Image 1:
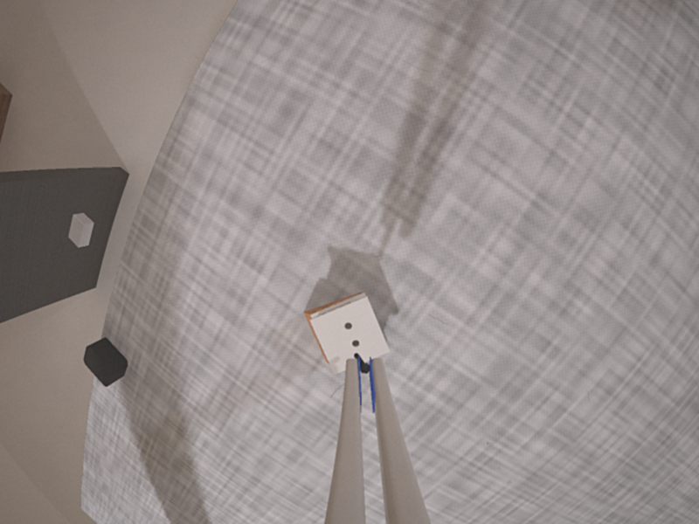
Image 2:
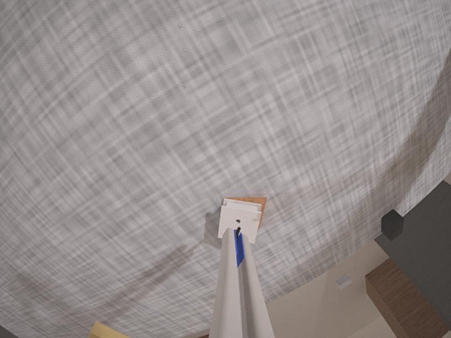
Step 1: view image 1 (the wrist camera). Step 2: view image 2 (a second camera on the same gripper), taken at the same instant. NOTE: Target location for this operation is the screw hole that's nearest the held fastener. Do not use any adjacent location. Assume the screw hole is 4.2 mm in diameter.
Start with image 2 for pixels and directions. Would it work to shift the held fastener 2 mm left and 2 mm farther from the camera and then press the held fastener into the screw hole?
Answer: Not yet. Tilt the held fastener's tail end 7° right and 3° farther from the camera, pivoting on its tip. Then make that move, and slide it straight in.
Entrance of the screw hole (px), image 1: (355, 343)
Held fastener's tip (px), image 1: (356, 355)
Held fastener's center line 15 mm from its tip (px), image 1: (363, 365)
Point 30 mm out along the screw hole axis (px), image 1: (361, 362)
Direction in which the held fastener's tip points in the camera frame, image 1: [-0.19, -0.08, 0.98]
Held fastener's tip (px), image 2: (239, 228)
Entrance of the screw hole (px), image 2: (238, 221)
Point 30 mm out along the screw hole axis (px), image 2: (233, 244)
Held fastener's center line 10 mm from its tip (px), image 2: (236, 235)
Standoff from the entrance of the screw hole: 12 mm
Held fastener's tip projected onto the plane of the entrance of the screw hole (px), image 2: (240, 219)
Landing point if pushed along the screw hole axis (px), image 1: (354, 348)
